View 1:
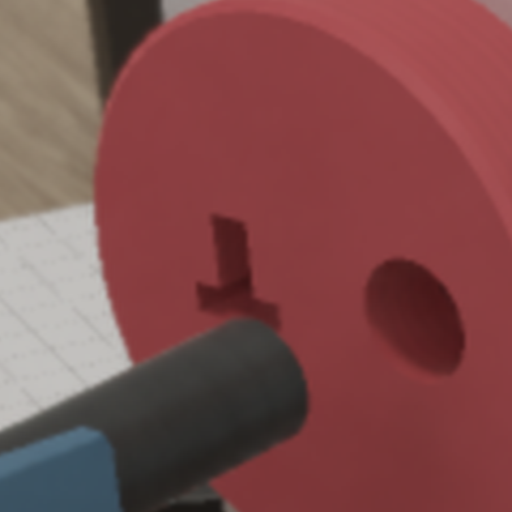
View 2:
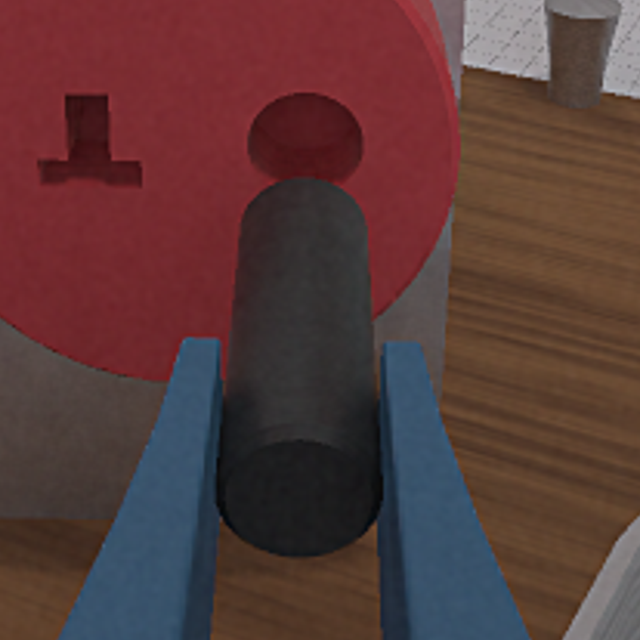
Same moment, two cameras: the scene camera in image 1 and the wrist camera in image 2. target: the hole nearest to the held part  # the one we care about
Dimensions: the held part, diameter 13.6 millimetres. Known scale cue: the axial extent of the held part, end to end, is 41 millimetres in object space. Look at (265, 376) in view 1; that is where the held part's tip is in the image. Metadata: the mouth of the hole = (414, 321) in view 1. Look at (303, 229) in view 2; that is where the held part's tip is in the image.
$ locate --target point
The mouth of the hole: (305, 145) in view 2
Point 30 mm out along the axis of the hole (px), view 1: (225, 418)
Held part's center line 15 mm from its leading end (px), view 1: (164, 428)
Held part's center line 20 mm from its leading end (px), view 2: (301, 341)
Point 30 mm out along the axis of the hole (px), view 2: (302, 280)
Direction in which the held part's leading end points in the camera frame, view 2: [0.01, -0.37, 0.93]
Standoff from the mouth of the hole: 23.6 mm
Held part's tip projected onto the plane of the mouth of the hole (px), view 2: (305, 129)
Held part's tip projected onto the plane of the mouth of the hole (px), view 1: (412, 302)
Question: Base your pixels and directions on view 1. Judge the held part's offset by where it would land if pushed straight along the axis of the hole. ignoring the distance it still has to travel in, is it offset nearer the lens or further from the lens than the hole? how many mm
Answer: nearer the lens, 1.1 mm
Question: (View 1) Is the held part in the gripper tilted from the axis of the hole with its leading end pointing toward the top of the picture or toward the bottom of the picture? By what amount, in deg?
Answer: 0°
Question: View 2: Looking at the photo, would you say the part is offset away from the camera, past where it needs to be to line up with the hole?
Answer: No
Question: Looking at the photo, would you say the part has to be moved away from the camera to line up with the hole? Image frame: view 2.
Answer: Yes
